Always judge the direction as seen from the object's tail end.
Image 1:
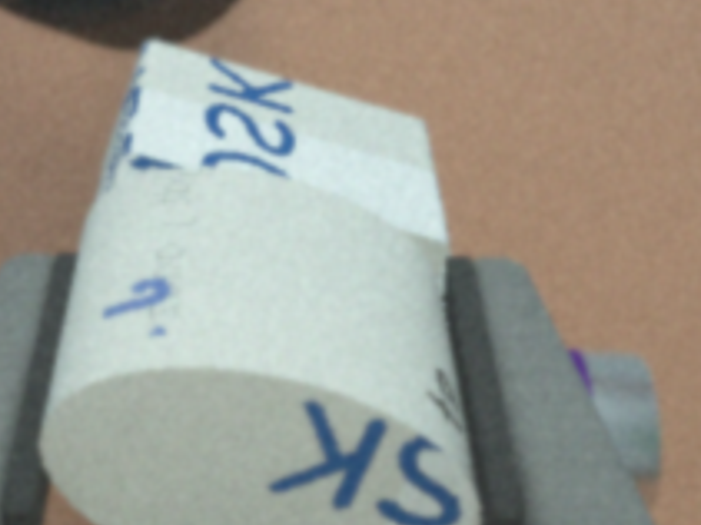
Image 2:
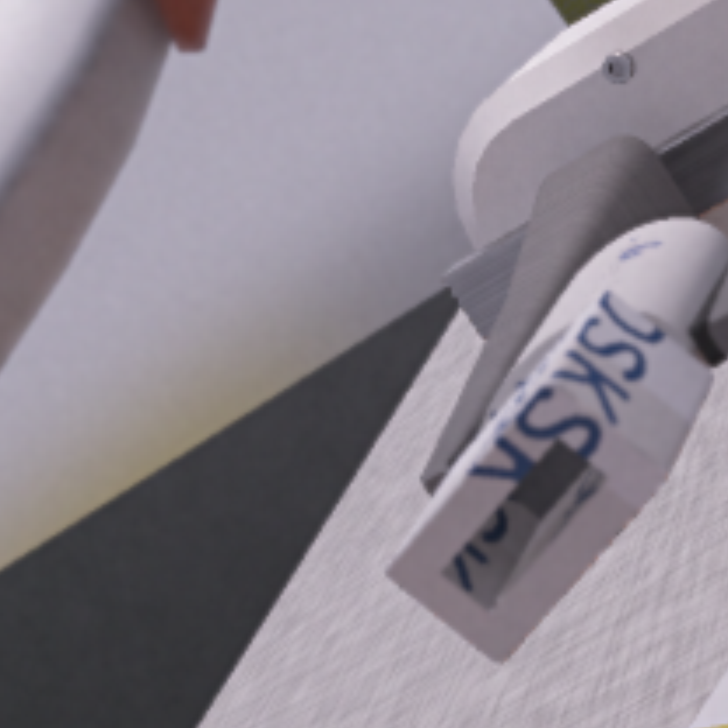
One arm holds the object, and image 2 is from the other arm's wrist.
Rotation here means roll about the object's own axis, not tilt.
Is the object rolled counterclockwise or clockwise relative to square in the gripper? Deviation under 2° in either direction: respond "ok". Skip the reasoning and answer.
Clockwise

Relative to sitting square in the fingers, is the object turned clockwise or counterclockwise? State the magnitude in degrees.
Clockwise, 18°
